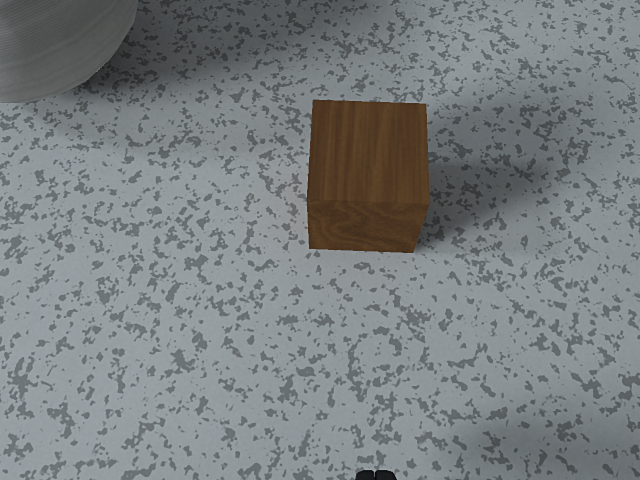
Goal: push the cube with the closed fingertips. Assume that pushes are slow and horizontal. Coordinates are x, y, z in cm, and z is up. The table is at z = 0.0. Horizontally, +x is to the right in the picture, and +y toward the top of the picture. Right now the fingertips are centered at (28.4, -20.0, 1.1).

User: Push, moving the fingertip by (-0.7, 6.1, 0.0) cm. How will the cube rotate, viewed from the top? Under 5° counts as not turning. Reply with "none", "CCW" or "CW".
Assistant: CW
